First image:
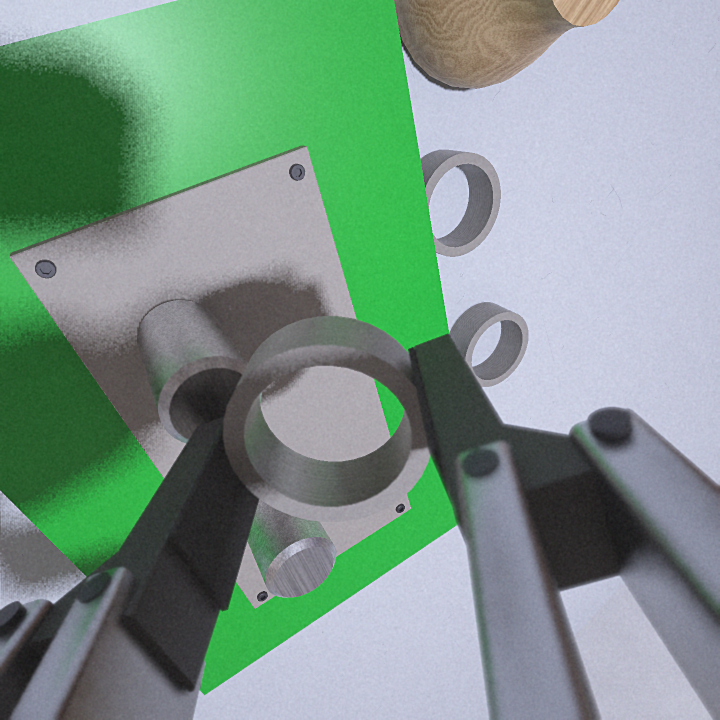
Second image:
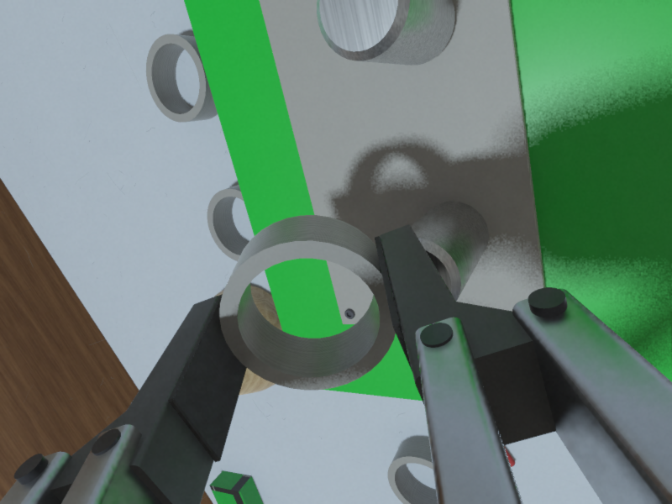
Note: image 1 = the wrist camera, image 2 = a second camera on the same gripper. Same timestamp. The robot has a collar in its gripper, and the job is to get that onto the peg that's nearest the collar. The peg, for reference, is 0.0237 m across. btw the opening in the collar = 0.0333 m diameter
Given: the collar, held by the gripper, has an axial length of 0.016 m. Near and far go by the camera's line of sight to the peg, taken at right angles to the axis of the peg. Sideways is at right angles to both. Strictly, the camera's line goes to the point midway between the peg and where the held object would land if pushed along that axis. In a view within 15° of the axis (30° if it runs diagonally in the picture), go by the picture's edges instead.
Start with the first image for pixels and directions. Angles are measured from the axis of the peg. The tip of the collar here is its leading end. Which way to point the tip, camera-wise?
Toward the camera.

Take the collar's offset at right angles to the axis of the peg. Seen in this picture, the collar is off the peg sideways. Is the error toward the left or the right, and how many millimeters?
Toward the right, 22.5 mm

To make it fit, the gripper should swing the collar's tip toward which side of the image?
Left

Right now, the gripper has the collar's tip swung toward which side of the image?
Right

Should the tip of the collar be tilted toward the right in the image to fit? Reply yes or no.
no
